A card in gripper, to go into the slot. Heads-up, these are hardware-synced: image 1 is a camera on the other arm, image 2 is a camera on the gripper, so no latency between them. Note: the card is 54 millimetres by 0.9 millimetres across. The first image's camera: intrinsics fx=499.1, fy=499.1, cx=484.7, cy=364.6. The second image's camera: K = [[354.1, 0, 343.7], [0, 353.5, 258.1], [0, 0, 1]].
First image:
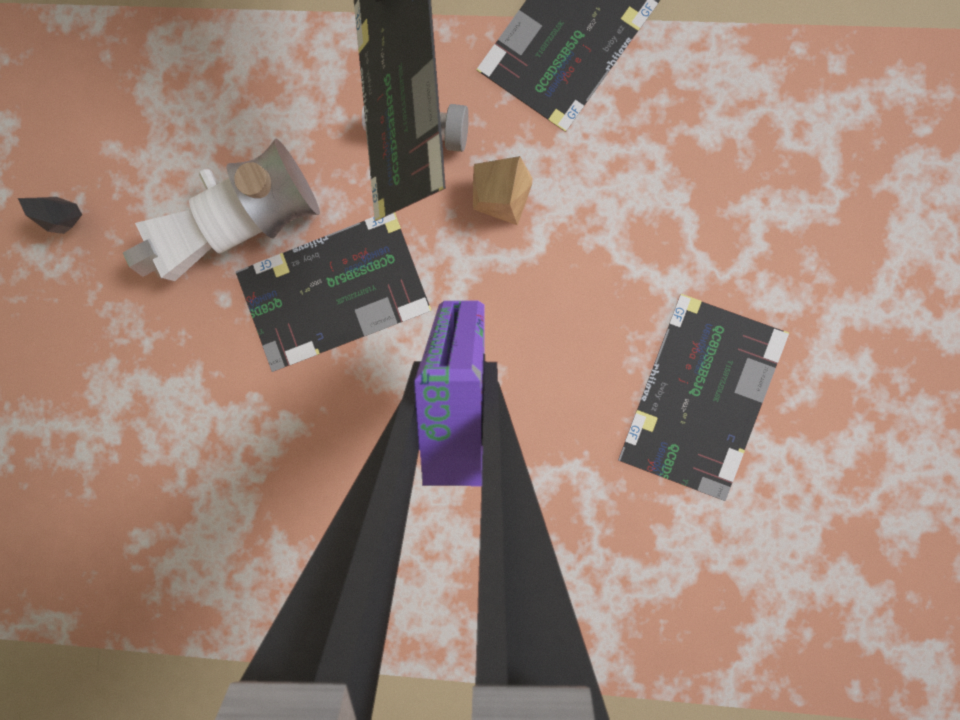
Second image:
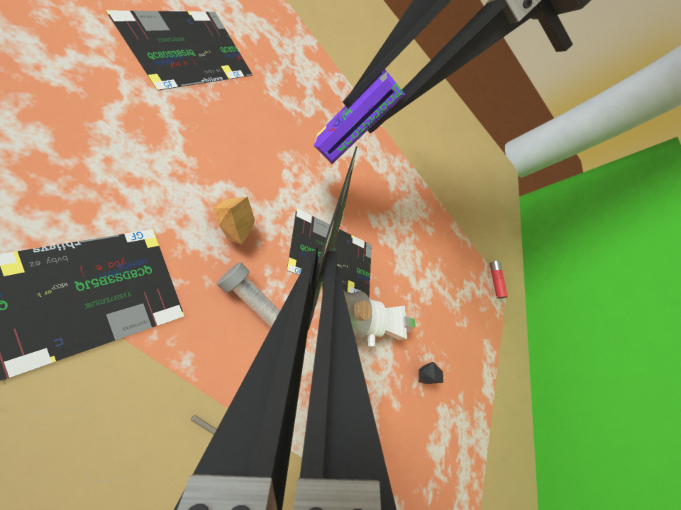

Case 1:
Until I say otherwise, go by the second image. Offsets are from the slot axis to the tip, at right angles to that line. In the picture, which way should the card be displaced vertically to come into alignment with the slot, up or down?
Up
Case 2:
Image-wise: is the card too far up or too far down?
Too far down
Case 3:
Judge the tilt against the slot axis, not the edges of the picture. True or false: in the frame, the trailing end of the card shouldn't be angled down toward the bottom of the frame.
True
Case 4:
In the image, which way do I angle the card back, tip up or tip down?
Tip down
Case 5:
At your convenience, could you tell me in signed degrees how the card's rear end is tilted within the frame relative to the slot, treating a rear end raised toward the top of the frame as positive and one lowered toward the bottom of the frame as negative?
-16°
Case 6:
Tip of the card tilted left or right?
Right
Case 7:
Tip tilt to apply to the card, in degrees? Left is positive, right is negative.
+10°
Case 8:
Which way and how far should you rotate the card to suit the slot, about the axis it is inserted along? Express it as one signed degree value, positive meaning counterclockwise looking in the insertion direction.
-35°
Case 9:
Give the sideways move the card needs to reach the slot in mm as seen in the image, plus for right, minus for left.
+6 mm
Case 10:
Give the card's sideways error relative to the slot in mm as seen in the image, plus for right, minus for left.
-6 mm
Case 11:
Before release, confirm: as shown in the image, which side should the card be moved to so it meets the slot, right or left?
Right
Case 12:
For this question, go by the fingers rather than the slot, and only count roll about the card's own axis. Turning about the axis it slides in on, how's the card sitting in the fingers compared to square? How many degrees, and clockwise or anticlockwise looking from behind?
8 degrees clockwise
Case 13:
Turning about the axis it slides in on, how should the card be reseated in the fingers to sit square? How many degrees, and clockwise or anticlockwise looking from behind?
8 degrees anticlockwise
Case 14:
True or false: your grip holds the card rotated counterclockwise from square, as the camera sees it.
False
